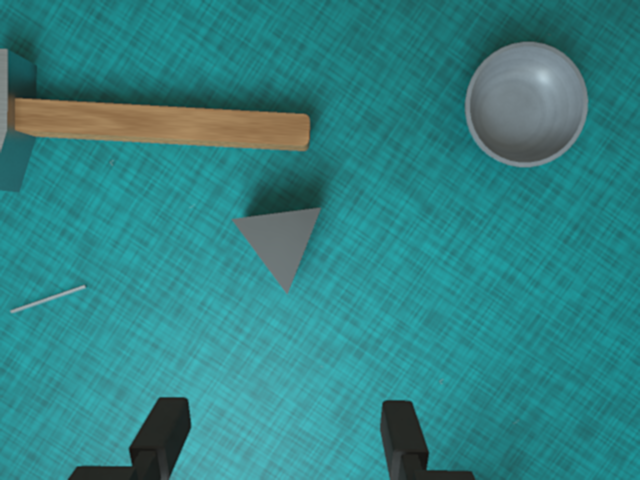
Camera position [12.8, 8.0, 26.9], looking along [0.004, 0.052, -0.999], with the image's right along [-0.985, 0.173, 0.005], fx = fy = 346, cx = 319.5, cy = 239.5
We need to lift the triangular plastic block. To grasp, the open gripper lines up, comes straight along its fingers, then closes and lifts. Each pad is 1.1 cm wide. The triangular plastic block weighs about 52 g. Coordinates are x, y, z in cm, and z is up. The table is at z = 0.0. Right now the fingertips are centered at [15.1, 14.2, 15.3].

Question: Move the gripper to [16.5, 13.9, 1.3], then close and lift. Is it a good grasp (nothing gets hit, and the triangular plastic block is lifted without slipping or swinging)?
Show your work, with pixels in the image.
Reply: Open fingertips: [239, 307] and [326, 309]
Their height above the table: 1.3 cm
Way in: clear.
Between the pads: nothing. They close 1.0 cm to the side of it.
Answer: No
